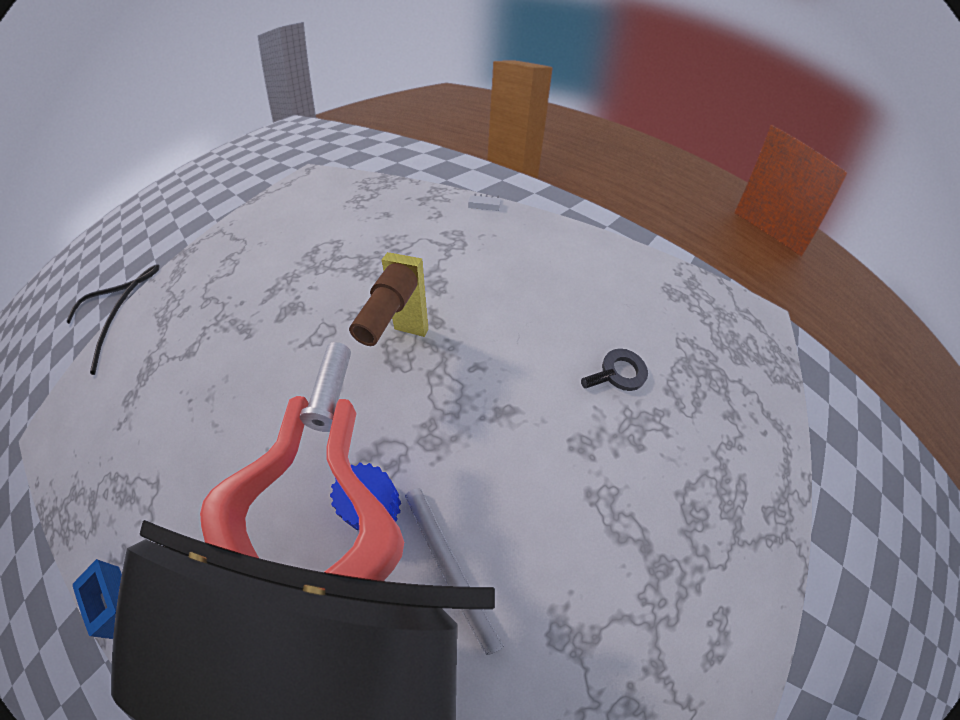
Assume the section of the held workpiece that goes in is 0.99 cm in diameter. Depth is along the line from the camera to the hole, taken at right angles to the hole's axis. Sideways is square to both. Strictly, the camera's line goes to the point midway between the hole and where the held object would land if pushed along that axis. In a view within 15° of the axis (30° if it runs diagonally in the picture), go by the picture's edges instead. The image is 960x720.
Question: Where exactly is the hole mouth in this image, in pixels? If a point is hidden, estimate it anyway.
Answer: (362, 335)
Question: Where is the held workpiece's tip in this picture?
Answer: (338, 350)
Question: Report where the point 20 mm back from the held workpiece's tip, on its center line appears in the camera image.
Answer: (325, 395)
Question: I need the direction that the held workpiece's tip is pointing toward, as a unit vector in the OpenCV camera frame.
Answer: [0.01, -0.78, 0.62]
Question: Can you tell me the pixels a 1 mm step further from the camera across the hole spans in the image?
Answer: 1.2
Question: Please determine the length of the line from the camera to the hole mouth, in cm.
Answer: 15.6 cm
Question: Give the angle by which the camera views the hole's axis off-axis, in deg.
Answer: 59
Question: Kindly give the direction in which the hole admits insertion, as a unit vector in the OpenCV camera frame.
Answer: [0.28, -0.75, 0.59]
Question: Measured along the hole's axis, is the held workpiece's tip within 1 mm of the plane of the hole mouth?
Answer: no
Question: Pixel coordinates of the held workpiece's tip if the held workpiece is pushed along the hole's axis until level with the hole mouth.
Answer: (358, 320)
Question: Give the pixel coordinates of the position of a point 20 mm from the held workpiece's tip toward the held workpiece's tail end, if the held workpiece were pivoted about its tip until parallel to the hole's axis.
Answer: (312, 392)
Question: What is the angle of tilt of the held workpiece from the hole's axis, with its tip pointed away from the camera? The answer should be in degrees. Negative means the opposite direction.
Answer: 10
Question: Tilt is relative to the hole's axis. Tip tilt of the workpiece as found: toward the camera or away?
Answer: As found, the tip is tilted 10° away from the camera.
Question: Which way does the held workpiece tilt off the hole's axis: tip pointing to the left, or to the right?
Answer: left
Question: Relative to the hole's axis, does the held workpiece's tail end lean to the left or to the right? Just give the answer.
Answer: right
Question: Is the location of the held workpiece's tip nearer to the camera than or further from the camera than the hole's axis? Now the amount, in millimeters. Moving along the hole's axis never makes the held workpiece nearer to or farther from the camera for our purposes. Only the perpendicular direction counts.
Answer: 7.6 mm nearer
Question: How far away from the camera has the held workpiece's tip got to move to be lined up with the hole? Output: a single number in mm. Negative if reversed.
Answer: 7.6
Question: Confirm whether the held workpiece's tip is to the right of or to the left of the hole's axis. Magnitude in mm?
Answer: 4.9 mm left
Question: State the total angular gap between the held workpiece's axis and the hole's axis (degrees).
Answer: 16
